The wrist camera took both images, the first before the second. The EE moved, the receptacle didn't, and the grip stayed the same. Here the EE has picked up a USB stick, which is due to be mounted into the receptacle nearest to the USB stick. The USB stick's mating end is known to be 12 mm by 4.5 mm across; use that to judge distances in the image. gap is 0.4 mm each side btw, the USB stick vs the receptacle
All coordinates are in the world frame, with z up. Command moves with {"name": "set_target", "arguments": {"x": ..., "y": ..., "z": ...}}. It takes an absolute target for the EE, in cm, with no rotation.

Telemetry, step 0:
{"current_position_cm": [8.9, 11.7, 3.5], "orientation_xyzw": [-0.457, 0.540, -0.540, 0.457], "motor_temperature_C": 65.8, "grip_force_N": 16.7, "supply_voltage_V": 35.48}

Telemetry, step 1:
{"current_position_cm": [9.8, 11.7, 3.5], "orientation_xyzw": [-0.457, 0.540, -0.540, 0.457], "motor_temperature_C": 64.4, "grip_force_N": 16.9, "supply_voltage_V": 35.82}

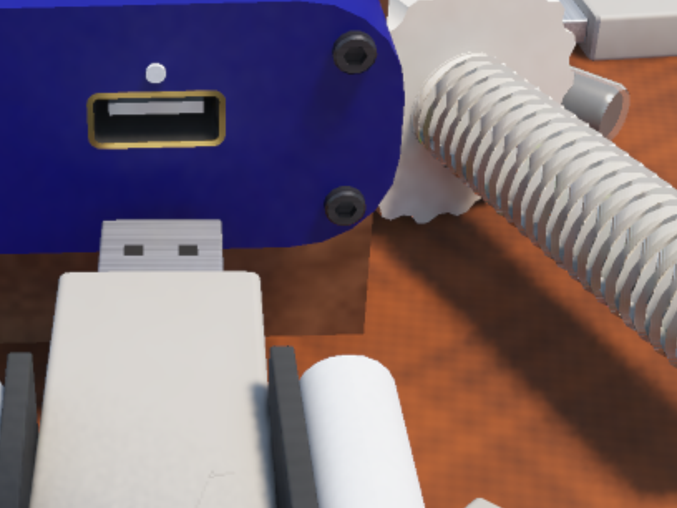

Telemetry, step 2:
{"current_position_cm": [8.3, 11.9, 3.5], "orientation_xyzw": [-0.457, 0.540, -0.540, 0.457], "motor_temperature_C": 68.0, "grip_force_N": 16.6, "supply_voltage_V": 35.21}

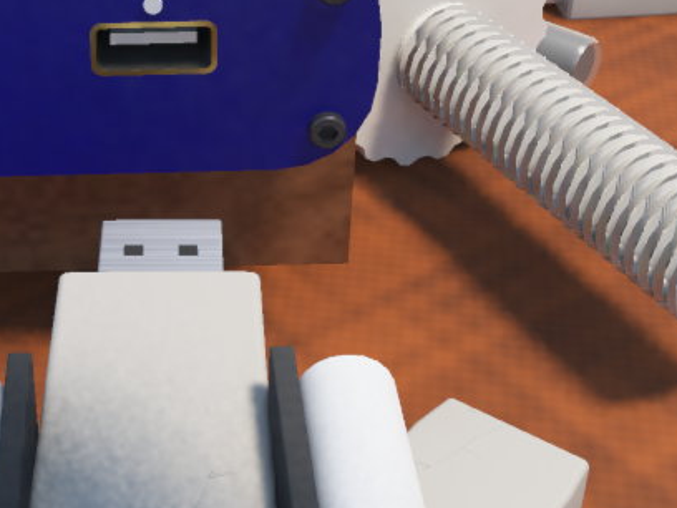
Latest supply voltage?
35.21 V
